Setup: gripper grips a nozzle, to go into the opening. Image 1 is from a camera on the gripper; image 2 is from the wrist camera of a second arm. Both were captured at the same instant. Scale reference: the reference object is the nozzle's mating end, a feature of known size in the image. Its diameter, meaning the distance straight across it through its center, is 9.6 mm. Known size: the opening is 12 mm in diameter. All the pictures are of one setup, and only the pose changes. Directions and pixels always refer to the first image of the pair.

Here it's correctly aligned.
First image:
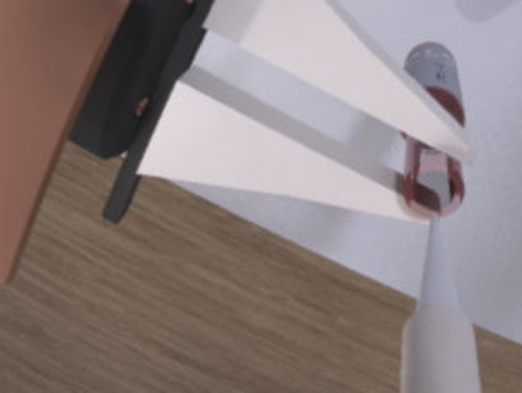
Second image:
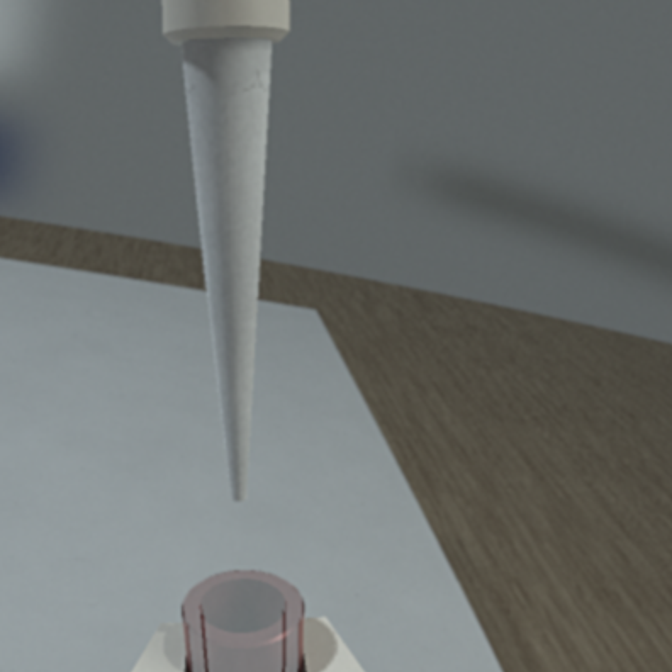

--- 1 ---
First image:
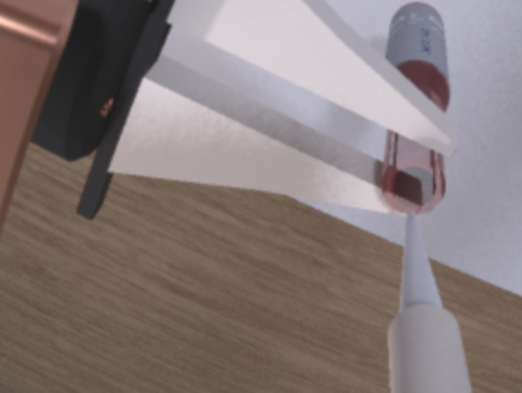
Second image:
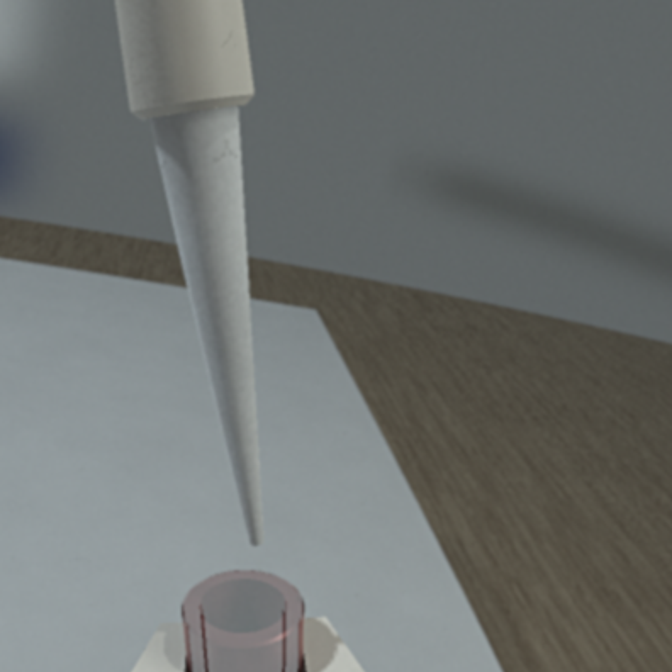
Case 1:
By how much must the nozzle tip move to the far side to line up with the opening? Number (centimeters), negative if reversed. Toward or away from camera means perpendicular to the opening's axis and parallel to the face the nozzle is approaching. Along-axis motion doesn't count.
-0.21
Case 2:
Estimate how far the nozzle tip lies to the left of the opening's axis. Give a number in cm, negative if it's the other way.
0.07
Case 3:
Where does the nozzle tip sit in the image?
(410, 213)
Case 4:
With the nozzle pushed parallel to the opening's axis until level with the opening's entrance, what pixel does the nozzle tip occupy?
(410, 193)
